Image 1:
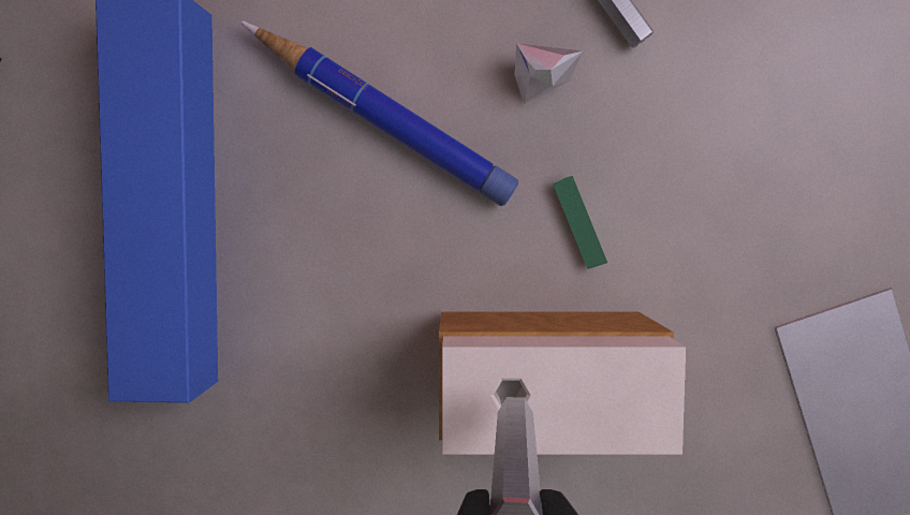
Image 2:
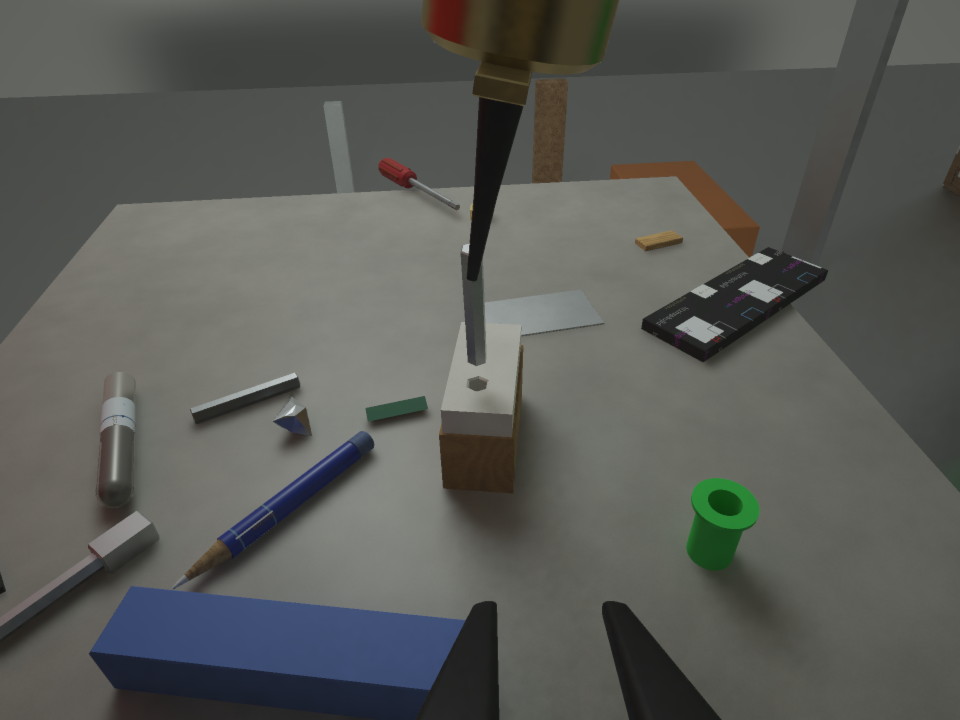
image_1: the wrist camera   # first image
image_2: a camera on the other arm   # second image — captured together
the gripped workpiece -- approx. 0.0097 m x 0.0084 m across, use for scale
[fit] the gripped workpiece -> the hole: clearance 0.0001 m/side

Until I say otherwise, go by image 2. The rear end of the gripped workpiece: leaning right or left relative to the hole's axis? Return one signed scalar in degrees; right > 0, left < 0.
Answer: -1
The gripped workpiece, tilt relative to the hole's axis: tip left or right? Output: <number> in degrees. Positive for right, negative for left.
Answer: +1
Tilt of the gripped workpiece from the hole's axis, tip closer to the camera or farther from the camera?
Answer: farther
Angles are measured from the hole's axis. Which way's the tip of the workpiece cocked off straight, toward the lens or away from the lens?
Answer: Away
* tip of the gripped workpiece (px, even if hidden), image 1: x=515, y=411
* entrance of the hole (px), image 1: x=510, y=395
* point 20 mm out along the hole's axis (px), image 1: x=517, y=418
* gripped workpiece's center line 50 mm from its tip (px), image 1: x=515, y=493
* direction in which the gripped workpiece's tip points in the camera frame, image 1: [0.09, -0.08, 0.99]
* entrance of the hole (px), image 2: x=477, y=383
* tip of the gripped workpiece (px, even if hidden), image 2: x=477, y=360
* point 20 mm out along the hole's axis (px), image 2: x=476, y=350
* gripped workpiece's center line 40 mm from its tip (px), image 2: x=473, y=291
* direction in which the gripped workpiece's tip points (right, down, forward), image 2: [0.03, 0.73, 0.68]
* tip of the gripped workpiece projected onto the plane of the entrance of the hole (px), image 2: x=477, y=383
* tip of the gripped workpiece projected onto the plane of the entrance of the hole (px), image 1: x=510, y=395
